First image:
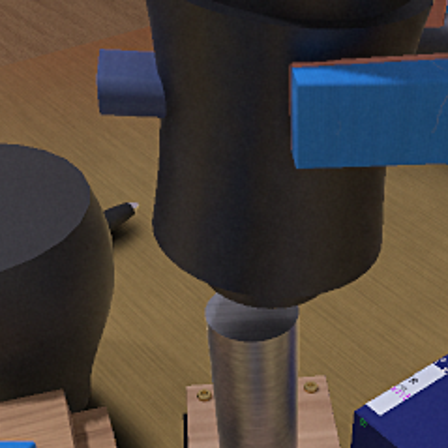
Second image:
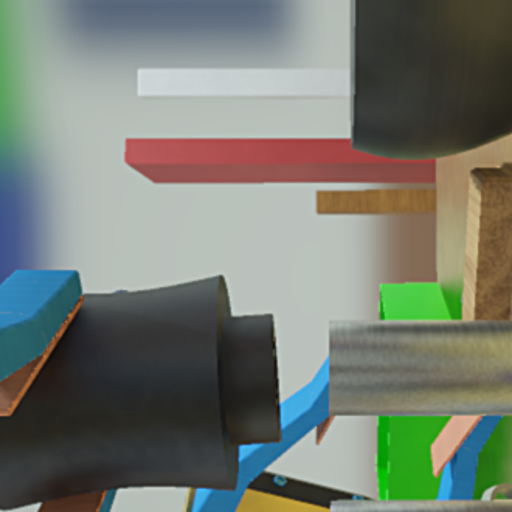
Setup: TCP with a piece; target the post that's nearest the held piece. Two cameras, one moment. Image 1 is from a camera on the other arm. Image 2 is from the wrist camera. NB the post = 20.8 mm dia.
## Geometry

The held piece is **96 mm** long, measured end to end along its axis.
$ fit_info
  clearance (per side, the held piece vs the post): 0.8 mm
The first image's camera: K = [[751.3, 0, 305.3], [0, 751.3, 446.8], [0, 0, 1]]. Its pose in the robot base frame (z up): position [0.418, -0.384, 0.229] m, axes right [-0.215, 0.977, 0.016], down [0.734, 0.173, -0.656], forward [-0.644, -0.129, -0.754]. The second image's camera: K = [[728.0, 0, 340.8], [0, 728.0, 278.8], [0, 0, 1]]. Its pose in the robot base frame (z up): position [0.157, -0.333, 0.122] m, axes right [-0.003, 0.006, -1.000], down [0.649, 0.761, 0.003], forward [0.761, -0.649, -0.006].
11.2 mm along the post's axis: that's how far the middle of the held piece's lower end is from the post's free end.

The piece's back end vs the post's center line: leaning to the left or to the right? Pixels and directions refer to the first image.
right
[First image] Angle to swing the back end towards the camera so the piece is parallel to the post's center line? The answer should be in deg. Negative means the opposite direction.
-1
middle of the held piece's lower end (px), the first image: (265, 267)
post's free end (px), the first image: (252, 310)
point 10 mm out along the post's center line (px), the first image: (250, 273)
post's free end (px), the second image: (329, 368)
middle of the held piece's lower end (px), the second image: (277, 377)
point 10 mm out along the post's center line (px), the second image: (283, 368)
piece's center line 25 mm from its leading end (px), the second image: (160, 386)
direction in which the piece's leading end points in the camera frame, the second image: [1.00, -0.07, 0.07]
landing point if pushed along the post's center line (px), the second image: (329, 376)
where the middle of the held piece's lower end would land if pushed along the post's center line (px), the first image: (266, 309)
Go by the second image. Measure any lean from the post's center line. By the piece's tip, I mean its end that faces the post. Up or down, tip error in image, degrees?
Up 4°
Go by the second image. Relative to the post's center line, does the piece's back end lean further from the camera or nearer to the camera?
nearer
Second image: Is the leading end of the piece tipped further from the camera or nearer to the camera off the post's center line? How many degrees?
further, 3°
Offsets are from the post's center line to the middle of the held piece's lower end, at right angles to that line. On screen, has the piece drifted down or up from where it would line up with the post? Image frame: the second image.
Down
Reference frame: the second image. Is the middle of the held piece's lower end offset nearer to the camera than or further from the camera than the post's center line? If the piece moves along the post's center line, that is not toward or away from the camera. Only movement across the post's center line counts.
nearer
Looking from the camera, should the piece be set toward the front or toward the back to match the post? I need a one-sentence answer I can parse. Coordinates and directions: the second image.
It should be set toward the back.
